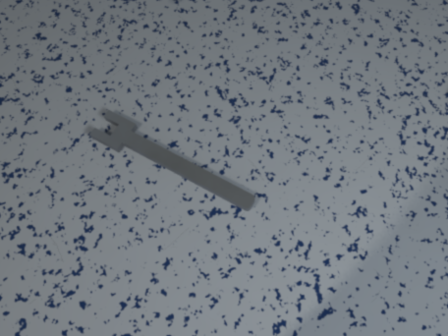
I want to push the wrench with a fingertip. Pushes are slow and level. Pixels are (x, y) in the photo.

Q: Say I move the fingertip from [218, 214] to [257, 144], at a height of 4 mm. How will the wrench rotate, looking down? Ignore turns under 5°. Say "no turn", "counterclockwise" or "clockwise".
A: counterclockwise

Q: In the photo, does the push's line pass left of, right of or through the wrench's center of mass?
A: Right of it

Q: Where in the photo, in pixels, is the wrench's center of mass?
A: [166, 158]

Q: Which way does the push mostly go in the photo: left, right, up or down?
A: up
